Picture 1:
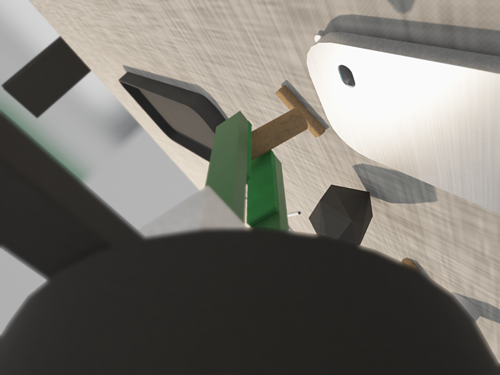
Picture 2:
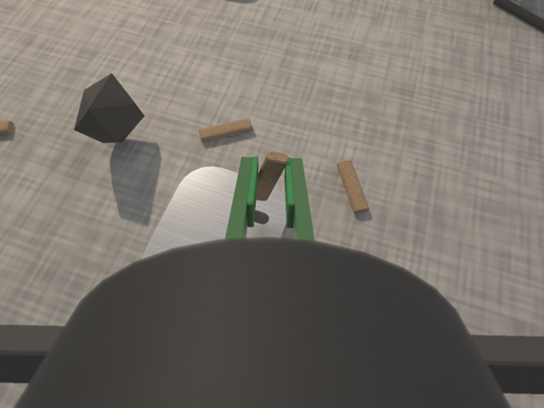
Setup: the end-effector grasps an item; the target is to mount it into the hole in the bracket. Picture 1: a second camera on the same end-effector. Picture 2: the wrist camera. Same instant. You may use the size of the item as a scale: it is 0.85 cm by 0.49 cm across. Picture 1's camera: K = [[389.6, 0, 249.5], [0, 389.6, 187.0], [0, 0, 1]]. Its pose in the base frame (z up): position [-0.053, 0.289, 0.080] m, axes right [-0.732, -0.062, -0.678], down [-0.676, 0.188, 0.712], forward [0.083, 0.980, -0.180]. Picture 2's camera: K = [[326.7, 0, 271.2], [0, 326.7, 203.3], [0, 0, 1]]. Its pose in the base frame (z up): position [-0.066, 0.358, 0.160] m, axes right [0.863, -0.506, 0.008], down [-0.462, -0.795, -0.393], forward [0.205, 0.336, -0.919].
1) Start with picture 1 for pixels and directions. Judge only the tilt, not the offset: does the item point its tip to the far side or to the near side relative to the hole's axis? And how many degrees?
Far side, 1°
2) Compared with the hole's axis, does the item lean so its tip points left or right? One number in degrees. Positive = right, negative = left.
+16
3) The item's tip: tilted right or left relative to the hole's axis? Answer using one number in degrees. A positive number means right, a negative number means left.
+16
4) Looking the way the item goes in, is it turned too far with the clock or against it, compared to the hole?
Against it
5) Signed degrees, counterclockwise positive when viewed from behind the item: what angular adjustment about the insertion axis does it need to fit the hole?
-18
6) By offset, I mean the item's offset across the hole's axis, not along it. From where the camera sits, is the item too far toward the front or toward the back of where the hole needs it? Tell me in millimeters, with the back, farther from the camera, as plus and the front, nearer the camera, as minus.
+2 mm
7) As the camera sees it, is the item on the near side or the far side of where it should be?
the far side
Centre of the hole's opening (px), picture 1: (346, 76)
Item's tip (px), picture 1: (302, 117)
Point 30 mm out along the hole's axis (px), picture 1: (288, 136)
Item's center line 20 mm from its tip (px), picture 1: (252, 145)
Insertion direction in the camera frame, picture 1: [0.68, -0.71, 0.18]
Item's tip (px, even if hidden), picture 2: (258, 196)
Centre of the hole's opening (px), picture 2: (259, 217)
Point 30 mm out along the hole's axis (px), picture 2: (257, 191)
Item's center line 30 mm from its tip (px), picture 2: (278, 156)
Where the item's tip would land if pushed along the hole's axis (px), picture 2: (260, 213)
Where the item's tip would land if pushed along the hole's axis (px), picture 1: (342, 76)
